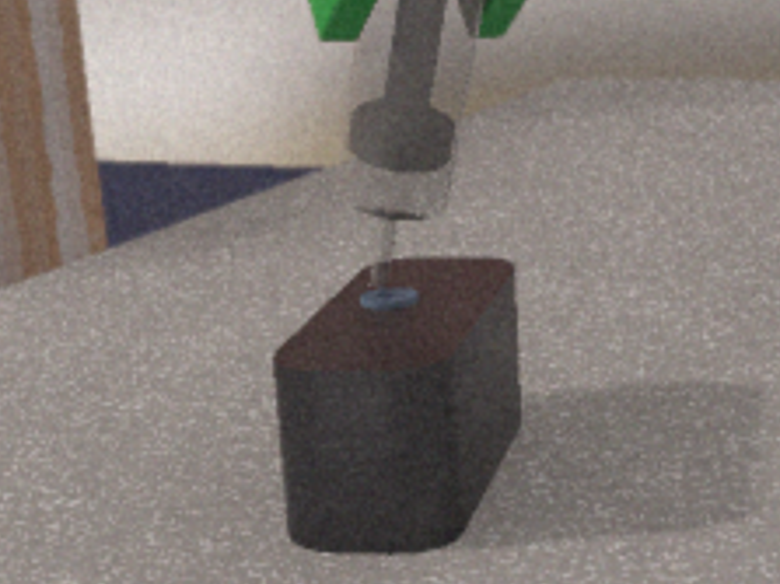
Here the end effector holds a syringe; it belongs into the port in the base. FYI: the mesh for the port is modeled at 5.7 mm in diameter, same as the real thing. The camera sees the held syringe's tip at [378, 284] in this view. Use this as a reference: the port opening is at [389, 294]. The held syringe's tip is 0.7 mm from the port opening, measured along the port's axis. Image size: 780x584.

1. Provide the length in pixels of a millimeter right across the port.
4.9
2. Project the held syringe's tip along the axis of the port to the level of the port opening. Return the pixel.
[378, 288]
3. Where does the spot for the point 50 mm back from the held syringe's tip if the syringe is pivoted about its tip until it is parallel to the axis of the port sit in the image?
[361, 37]
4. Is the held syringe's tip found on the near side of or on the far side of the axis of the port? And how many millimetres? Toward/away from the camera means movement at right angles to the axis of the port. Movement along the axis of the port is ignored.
Hard to tell from this view: somewhere between 2 mm to the far side and 14 mm to the far side. I'd look again from closer, or from another side.
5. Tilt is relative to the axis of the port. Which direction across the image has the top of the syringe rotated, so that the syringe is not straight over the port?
Right
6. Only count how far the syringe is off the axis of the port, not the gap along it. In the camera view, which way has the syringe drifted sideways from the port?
To the left
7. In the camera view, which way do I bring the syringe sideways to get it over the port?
To the right
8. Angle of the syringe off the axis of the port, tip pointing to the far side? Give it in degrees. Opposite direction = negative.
17
